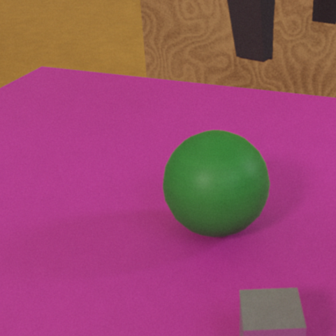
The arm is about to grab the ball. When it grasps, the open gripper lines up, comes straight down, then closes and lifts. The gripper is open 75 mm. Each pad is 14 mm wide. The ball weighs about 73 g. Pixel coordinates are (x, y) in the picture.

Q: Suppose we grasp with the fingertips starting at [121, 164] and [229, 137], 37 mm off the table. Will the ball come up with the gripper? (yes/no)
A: no
